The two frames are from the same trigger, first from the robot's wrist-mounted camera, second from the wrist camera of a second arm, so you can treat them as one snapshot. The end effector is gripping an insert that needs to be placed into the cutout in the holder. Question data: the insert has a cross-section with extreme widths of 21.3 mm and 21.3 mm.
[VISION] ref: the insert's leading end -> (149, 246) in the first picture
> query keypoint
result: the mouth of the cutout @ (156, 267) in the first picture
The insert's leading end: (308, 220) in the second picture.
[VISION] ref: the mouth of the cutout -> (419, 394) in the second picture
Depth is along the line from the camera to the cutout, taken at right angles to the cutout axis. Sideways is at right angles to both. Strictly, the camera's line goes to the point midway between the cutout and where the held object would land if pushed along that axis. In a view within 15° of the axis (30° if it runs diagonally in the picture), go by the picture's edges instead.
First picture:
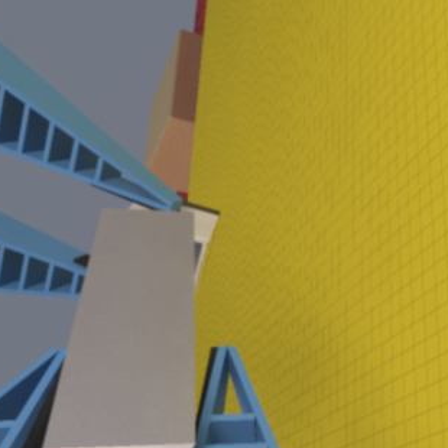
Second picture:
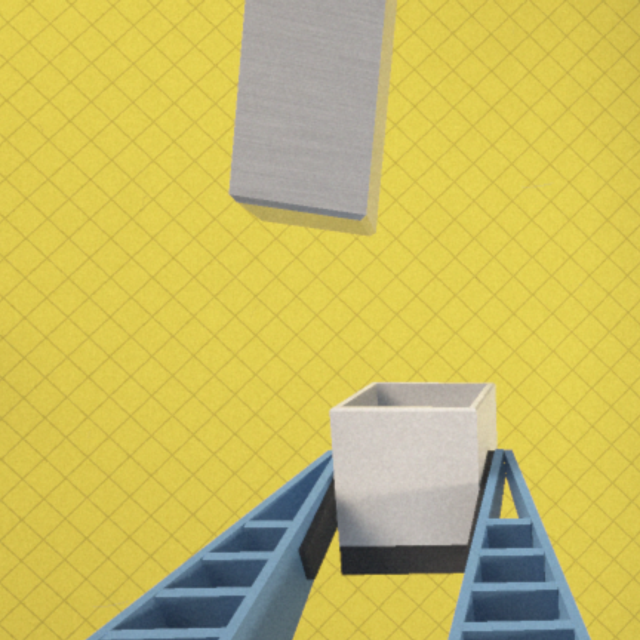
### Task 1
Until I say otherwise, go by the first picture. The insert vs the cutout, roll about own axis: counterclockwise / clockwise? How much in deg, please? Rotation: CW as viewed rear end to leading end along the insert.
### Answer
11° counterclockwise
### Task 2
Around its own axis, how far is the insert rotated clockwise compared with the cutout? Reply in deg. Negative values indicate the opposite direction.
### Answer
-11
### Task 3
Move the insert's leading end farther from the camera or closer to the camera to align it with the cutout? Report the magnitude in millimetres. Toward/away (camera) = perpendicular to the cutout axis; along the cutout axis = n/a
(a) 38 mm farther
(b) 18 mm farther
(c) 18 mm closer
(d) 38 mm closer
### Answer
b
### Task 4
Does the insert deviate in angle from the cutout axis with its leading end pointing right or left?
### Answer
Left
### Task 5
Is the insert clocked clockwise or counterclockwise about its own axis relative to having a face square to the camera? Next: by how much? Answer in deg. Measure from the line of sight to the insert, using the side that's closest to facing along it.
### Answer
5° counterclockwise
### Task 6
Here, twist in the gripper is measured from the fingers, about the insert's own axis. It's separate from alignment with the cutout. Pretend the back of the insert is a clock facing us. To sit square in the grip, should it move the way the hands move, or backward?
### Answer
It should move backward, 7°.
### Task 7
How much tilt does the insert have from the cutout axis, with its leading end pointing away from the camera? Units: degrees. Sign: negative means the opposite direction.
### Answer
-3
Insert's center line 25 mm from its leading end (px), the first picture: (143, 296)
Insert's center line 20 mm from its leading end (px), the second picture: (318, 110)
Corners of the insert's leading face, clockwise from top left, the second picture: (236, 202), (360, 220), (369, 236), (262, 221)
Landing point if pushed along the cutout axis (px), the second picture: (321, 393)
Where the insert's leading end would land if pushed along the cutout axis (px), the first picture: (170, 211)
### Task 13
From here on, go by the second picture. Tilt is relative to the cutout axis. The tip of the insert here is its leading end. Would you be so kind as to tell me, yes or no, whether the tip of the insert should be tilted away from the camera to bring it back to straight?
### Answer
Yes
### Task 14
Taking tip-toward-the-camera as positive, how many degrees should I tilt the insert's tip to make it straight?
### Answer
-8 degrees
